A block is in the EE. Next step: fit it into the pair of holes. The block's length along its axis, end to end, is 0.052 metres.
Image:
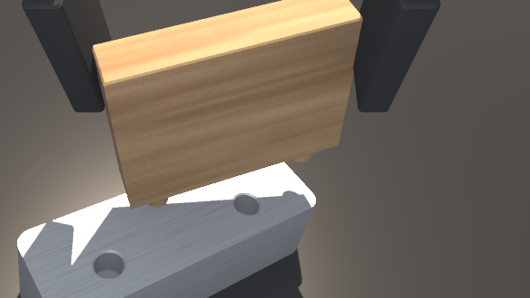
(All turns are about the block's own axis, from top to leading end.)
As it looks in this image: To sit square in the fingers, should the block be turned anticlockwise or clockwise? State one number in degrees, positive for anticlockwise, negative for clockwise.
-21
